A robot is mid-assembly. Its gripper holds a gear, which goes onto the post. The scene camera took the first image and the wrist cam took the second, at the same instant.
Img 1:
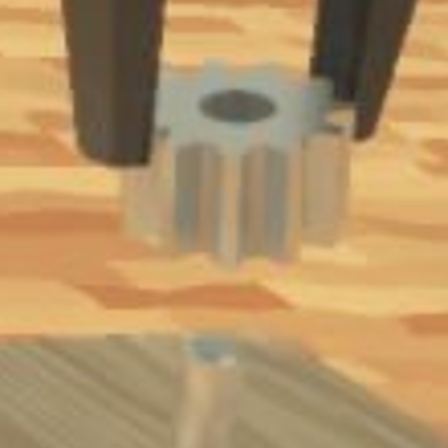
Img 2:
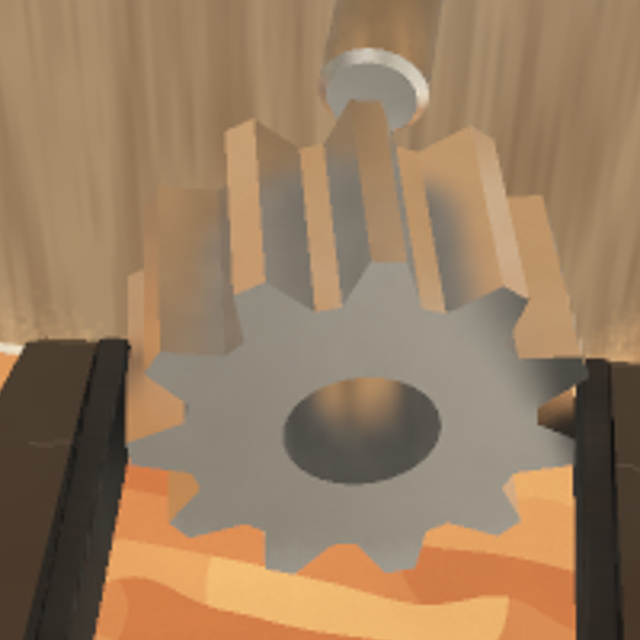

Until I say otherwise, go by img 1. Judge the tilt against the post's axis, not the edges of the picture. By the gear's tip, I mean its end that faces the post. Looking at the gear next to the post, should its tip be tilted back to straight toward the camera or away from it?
Its tip should be tilted back toward the camera.
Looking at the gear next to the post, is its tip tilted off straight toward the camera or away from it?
Its tip is tilted off away from the camera.
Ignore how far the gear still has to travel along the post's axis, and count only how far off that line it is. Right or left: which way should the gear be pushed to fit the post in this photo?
It should be pushed to the right.
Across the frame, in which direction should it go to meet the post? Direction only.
right
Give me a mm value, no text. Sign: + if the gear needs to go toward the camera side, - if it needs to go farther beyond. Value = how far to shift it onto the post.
0.8
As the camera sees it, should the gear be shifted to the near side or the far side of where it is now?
the near side
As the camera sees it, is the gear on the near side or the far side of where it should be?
the far side
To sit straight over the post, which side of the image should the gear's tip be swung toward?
Left
